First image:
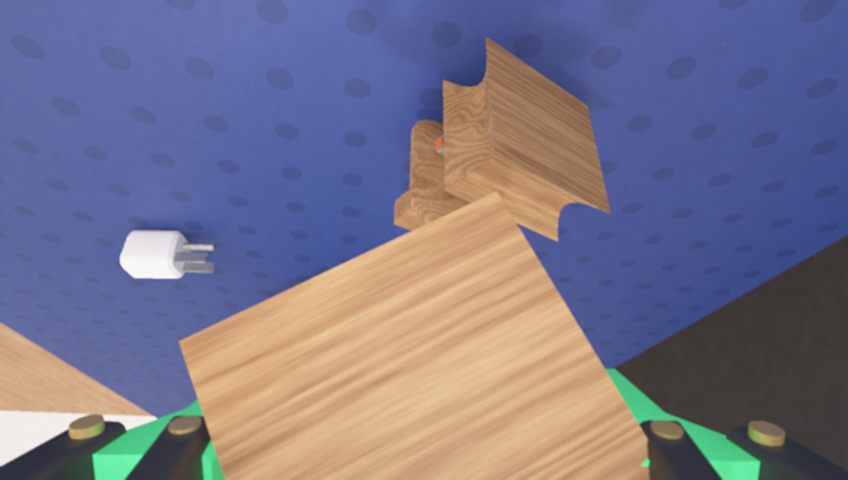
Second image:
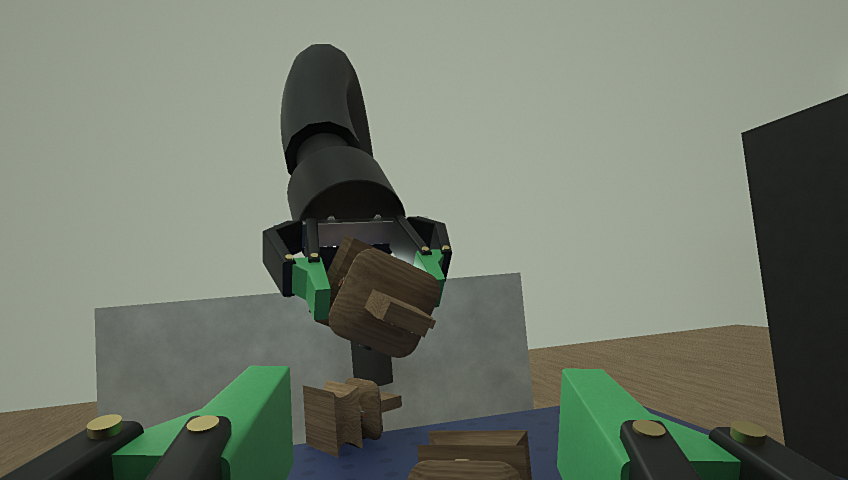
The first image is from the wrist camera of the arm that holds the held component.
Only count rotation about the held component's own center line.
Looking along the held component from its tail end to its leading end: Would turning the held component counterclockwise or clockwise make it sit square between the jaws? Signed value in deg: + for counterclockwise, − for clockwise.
-27
